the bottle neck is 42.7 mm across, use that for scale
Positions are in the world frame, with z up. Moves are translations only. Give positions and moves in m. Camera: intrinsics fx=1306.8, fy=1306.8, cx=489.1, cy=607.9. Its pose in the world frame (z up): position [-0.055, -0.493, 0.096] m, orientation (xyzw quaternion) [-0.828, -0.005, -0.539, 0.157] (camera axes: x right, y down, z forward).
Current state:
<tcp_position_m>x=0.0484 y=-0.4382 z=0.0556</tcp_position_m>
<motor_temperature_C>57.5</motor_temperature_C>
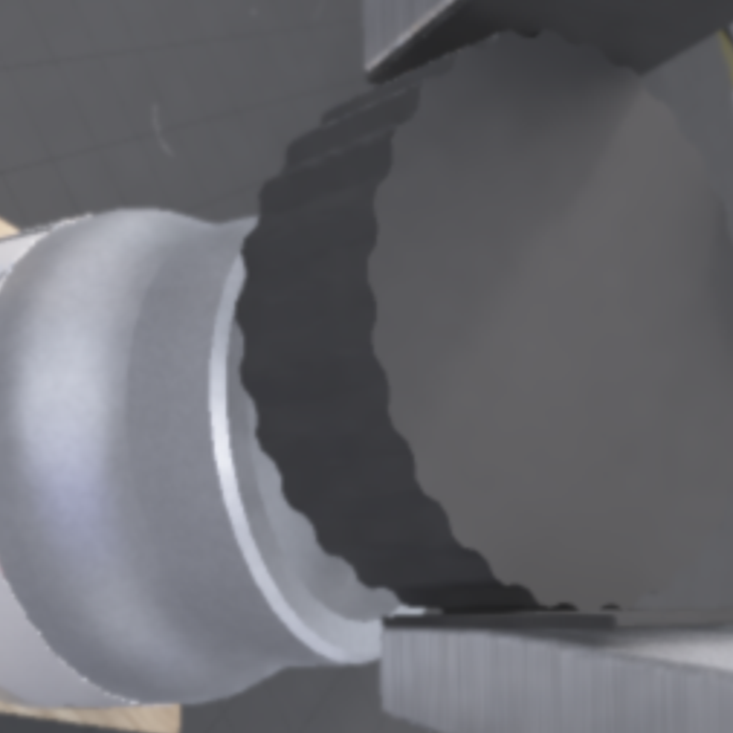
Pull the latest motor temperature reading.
57.5 C

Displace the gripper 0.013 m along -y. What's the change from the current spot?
x=0.0000 y=-0.0130 z=0.0000

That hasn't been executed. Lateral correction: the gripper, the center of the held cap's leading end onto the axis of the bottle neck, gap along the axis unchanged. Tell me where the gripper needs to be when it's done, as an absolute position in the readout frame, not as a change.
x=0.0488 y=-0.4445 z=0.0543
